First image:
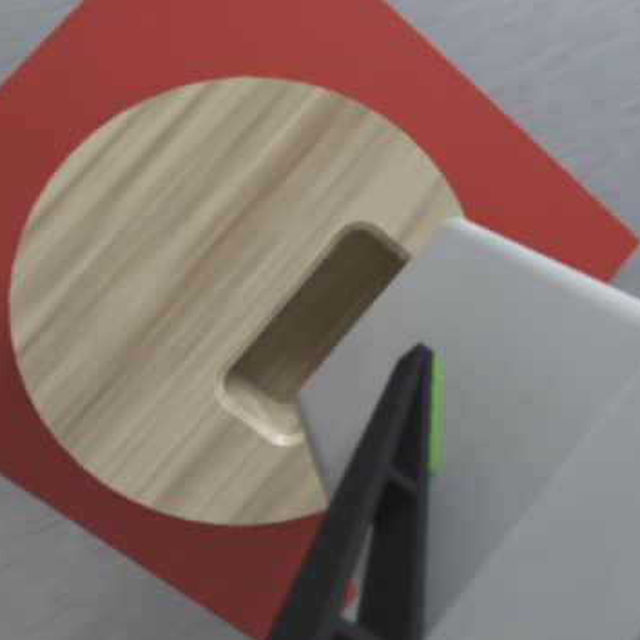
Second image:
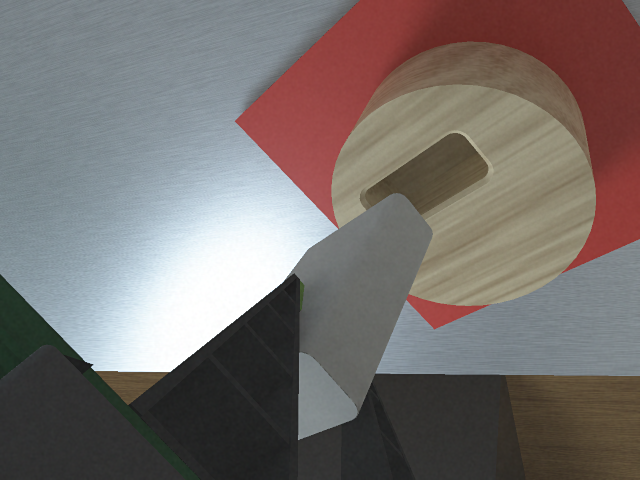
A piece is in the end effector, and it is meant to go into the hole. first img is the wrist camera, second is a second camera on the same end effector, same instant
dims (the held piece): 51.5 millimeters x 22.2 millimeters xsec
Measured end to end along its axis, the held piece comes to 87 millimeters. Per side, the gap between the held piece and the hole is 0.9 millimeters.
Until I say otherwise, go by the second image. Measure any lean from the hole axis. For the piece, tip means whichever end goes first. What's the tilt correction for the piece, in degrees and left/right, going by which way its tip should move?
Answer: 5° left
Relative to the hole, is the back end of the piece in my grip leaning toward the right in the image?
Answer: No
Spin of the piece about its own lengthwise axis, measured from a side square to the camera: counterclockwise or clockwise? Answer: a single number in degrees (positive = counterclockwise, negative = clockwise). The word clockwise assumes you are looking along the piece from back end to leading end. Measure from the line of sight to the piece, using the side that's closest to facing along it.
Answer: -23
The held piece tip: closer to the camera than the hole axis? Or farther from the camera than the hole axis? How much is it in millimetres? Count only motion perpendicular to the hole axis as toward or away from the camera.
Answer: Farther, 7.8 mm
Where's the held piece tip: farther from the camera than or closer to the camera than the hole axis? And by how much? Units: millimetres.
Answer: Farther, 7.8 mm
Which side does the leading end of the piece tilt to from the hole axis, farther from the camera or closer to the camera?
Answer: Farther
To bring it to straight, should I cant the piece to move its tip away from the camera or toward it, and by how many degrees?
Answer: Tip toward the camera, 4°
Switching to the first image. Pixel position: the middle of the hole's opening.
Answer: [325, 333]
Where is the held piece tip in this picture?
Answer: [410, 338]
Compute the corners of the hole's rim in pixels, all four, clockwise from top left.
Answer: [358, 220], [430, 281], [291, 446], [213, 389]
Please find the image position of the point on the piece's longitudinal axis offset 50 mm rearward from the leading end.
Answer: [491, 427]
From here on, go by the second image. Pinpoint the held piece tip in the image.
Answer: [365, 245]
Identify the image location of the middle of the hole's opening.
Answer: [422, 185]
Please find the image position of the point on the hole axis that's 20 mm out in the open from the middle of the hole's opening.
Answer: [415, 211]
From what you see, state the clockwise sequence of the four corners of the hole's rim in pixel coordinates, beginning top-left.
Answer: [359, 196], [457, 130], [493, 174], [393, 233]
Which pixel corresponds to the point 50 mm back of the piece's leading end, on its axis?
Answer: [317, 324]
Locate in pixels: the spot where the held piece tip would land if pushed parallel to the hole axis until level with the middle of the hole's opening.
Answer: [387, 190]
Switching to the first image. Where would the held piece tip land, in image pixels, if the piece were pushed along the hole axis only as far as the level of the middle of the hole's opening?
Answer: [384, 307]
